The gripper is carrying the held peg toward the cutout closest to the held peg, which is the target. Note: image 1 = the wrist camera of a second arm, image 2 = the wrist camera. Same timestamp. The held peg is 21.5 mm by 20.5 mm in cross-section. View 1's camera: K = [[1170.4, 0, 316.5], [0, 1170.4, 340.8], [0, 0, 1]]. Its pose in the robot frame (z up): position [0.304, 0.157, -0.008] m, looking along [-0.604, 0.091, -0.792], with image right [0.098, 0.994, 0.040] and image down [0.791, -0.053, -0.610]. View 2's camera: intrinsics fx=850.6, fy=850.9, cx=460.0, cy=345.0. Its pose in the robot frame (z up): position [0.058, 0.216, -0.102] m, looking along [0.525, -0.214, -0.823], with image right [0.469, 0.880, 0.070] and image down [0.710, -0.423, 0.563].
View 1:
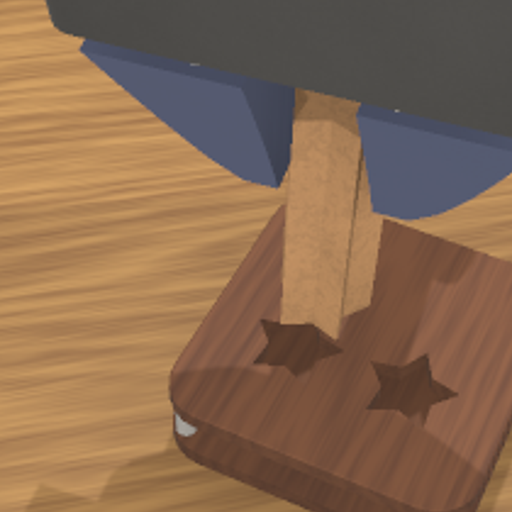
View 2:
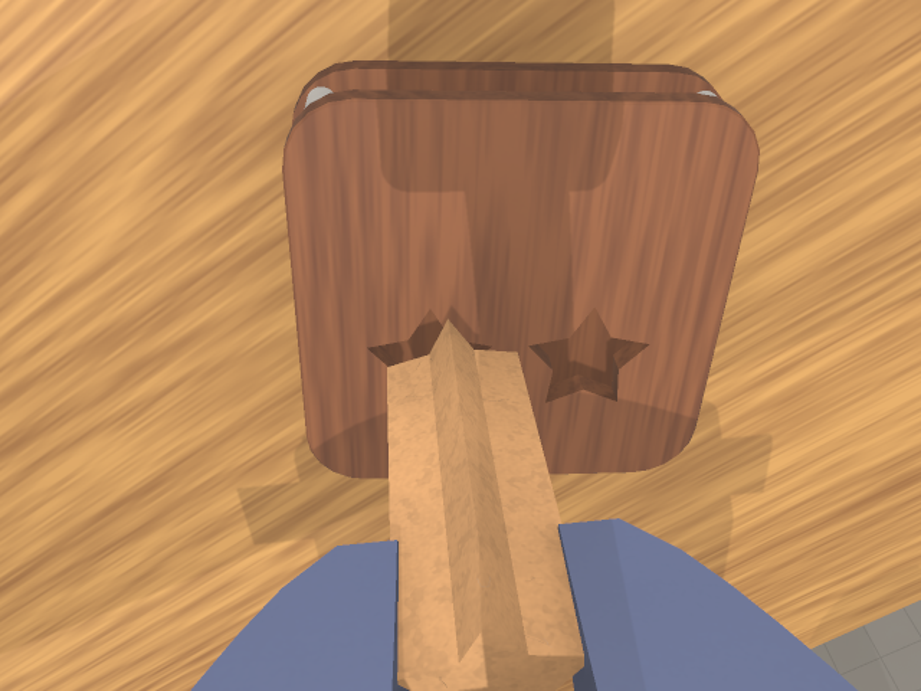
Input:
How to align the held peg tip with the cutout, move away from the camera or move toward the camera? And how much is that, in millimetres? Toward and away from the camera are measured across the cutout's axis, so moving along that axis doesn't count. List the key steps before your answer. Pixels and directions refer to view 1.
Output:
View 1: leading end at (320, 303), cutout at (295, 345)
View 2: leading end at (454, 377), cutout at (429, 363)
Let g be the gap along the axis, d the offset away from view 1's camera, and s the offset to the right in view 1
s ≈ 5.3 mm
In view 1 it looks 9.8 mm out along the axis: 0.61 g + 0.79 d - 0.01 s = 9.8
In view 2 it looks 2.5 mm out along the axis: 0.58 g - 0.77 d - 0.25 s = 2.5
Solving: g = 11.4 mm, d = 3.6 mm
So: toward, 3.6 mm
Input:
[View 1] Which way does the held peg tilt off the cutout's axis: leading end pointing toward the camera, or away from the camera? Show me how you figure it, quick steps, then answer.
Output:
If it were straight, the held peg would be seen about 39° from end-on
It's seen about 41° from end-on
Its back end leans 41 - 39 = 2° away from the camera, so its leading end points toward the camera
So: toward
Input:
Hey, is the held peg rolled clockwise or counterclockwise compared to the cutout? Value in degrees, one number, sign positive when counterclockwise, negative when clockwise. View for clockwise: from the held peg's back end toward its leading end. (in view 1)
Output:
6
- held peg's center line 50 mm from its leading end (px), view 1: (337, 137)
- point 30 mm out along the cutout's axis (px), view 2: (437, 479)
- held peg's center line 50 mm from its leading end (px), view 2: (487, 620)
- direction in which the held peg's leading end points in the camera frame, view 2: [-0.08, -0.53, 0.84]
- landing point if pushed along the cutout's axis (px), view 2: (449, 338)
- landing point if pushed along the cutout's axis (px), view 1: (318, 334)
